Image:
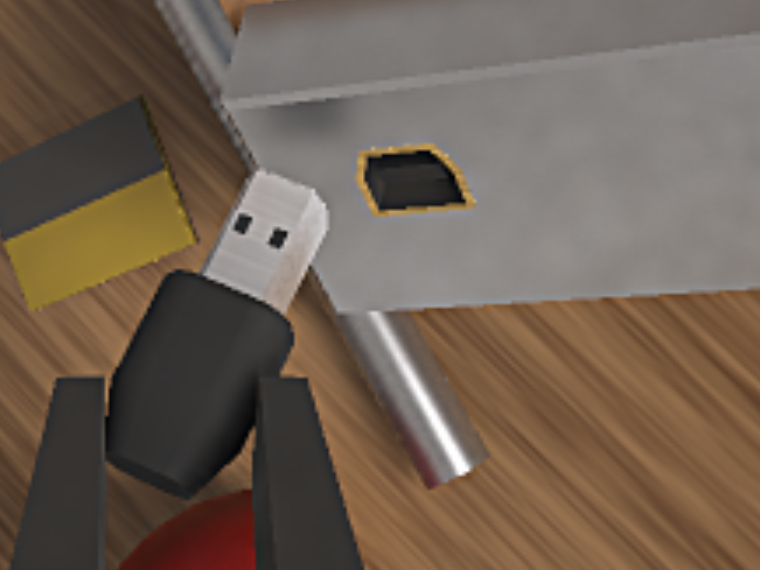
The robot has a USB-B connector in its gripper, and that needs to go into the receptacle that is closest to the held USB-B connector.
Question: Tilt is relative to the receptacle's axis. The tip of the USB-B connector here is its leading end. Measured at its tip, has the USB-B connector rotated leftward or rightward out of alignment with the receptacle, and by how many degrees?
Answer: Rightward, 13°

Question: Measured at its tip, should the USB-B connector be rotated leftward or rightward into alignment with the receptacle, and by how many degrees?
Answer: Leftward, 13°

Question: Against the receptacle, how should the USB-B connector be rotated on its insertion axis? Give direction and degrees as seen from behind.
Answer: Anticlockwise 23°

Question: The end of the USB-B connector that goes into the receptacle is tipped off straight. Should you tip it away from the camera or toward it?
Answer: away

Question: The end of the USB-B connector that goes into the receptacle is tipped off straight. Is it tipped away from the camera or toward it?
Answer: toward

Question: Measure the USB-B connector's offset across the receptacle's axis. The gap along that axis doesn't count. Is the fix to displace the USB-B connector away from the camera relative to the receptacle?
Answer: Yes

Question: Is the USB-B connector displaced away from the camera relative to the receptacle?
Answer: No

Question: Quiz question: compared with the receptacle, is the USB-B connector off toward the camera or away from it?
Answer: Toward it

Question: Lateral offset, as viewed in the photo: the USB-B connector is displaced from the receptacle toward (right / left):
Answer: Left
